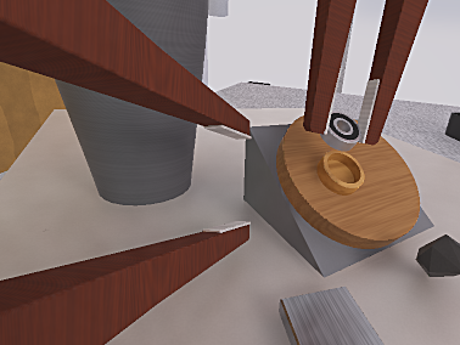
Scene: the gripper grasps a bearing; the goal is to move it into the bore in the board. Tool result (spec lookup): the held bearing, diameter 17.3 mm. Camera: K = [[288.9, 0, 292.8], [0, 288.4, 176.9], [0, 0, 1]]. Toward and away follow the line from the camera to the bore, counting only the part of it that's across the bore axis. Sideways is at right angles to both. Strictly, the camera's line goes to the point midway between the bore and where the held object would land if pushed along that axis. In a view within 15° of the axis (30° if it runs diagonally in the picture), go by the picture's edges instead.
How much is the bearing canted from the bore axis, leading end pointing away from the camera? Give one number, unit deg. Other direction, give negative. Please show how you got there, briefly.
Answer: Leading end at (336, 135)
10 mm back along its center line: (349, 118)
If it were straight, that would be at (349, 118)
The difference has a component of 0.6 px towards the camera
At about 1.34 px/mm, that's 0.6 / 1.34 = 0.4 mm
Its rear end leans asin(0.4 / 10) = 2° that way, so its leading end points away from the camera
Answer: 2
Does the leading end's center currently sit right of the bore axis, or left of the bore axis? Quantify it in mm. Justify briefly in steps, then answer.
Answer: Leading end at (336, 135), bore at (344, 167)
Gap along the axis ≈ 16.1 mm
Pushed straight in, it lands at (319, 158)
Its miss has a component of 25.3 px left
Scale that way ≈ 2.13 px/mm
Offset = 25.3 / 2.13 = 11.9 mm
Answer: left, 11.9 mm
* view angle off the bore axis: 51 degrees
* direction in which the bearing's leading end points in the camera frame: [-0.38, 0.54, 0.75]
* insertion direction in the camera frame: [-0.39, 0.57, 0.73]
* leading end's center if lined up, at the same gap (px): (363, 146)
